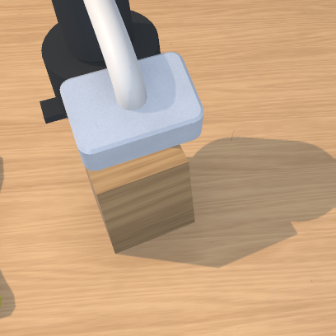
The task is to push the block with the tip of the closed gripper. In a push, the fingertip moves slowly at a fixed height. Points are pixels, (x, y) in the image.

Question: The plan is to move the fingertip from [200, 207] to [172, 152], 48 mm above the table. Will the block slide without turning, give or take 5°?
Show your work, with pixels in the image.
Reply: In the image, it goes mostly up.
The center of mass is at [137, 180]. Projected to the push's height, it's at [134, 167].
The push's line passes right of the center of mass.
Pushing up, right of the center of mass, turns it counterclockwise.
Answer: No.
